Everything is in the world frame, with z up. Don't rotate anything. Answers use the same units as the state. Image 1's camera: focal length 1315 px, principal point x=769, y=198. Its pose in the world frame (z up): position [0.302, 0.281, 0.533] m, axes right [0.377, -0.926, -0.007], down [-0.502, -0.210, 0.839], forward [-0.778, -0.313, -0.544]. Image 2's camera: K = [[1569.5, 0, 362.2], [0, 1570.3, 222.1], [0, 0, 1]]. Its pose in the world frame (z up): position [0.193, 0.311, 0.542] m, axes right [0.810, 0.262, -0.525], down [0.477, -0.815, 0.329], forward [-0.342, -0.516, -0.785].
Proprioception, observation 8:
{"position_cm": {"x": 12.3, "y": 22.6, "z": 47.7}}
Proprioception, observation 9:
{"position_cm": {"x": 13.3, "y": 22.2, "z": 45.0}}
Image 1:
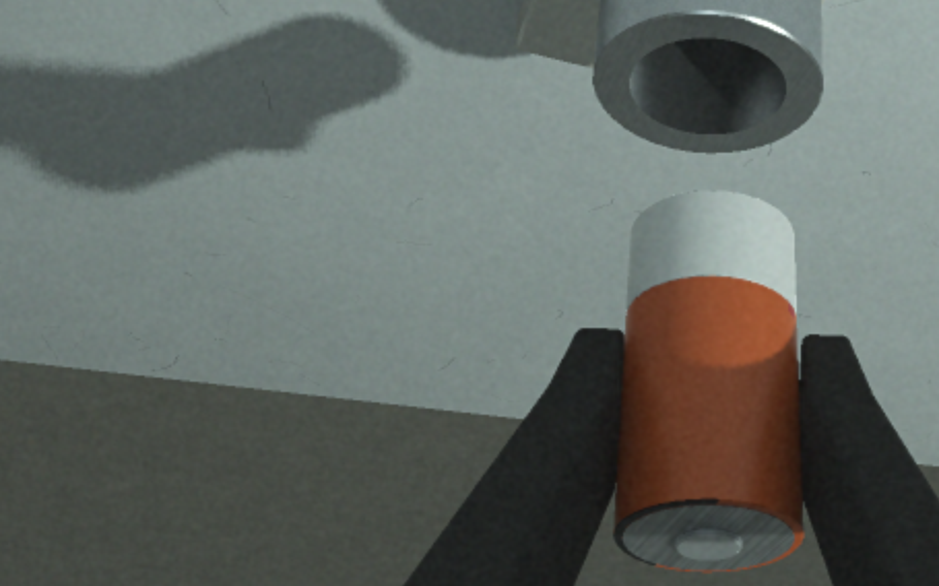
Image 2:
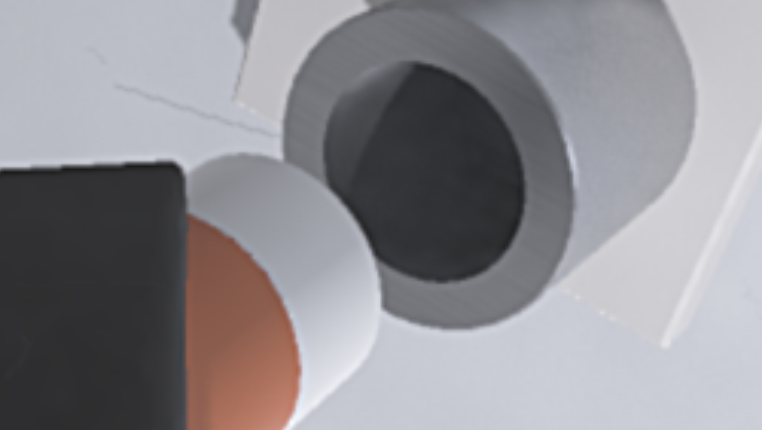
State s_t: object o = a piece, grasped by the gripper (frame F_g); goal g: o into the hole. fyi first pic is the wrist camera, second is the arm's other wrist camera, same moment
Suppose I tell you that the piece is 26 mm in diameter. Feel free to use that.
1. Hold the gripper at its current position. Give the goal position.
{"x": 13.3, "y": 22.2, "z": 45.0}
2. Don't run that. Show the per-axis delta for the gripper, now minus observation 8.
{"x": 1.0, "y": -0.4, "z": -2.7}
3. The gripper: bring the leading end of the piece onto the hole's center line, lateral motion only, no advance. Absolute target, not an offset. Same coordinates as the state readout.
{"x": 13.4, "y": 22.4, "z": 45.0}
